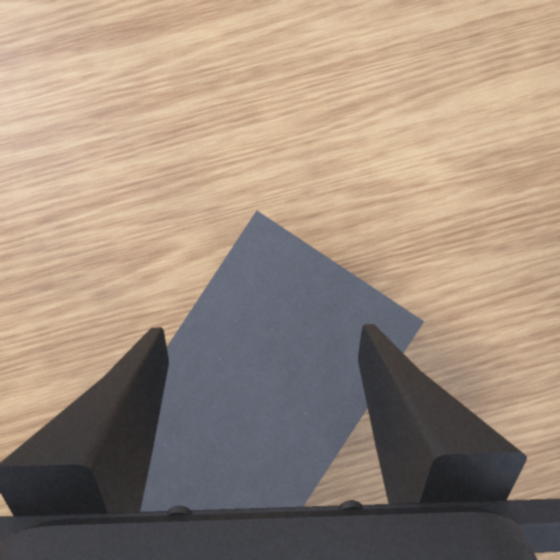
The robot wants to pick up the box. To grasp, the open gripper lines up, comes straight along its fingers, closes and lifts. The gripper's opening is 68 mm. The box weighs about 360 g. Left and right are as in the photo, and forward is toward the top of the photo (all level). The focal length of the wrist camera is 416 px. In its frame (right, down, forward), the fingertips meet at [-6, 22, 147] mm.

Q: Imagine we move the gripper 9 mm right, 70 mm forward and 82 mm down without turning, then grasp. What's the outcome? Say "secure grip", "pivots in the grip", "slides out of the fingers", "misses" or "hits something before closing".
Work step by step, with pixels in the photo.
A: Open fingertips: [217, 189] and [341, 189]
Their height above the table: 67 mm
Way in: clear.
The fingers overlap it by 14 mm from their tips.
They meet a corner or a slope.
That's too steep for friction to hold.
Answer: slides out of the fingers

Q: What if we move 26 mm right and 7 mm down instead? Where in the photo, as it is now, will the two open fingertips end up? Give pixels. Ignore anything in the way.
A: [242, 341] and [423, 338]

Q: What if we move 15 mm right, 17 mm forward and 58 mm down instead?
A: [224, 289] and [362, 288]

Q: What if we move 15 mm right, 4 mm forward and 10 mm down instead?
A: [213, 328] and [392, 325]
